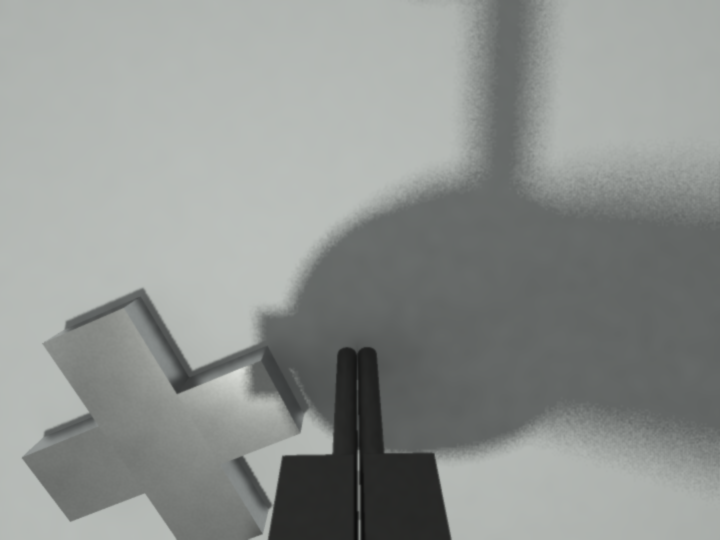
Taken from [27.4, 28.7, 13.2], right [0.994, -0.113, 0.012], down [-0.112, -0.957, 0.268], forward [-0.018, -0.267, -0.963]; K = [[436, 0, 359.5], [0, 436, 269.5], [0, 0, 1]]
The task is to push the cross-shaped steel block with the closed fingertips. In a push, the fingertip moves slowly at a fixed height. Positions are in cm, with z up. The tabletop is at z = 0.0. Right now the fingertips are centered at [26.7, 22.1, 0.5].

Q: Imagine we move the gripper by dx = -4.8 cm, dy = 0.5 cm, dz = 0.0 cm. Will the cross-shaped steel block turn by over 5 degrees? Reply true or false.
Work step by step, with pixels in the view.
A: The push goes from [357, 363] to [204, 364].
In the view, it goes mostly left.
The center of mass is at [167, 435].
The push's line passes above the center of mass.
Pushing left, above the center of mass, turns it counterclockwise.
Answer: true
